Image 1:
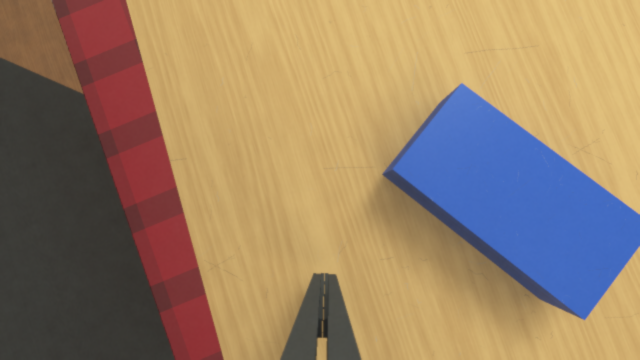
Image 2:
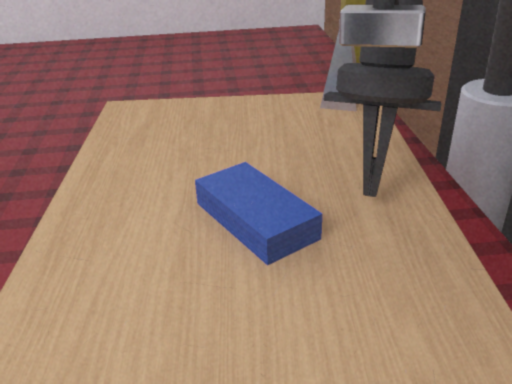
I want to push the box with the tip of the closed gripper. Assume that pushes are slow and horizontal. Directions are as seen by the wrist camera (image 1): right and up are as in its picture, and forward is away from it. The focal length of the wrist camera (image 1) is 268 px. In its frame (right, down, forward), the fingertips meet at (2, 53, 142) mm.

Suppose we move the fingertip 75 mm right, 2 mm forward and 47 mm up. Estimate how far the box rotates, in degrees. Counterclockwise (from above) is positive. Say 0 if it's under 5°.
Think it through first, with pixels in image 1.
The push goes from (324, 280) to (463, 192).
In image 1, it goes mostly right.
The center of mass is at (503, 197).
The push's line passes above the center of mass.
Pushing right, above the center of mass, turns it clockwise.
Answer: -13

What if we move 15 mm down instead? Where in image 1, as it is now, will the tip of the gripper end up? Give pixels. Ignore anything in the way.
(324, 309)
